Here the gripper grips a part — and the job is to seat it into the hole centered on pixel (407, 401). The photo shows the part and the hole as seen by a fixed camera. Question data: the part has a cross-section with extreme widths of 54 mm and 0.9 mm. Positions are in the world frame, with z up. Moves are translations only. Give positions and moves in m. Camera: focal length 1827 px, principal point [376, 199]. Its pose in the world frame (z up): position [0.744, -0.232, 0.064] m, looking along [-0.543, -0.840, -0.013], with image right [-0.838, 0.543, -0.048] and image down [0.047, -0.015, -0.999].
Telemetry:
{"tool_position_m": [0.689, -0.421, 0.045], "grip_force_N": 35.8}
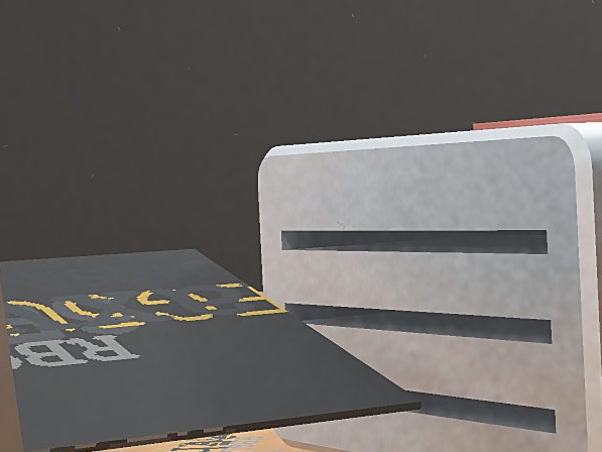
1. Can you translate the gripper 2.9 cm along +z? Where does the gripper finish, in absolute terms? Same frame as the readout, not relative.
[0.689, -0.421, 0.074]
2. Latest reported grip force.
35.8 N
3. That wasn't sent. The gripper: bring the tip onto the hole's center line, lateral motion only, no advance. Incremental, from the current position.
[0.000, 0.010, -0.010]
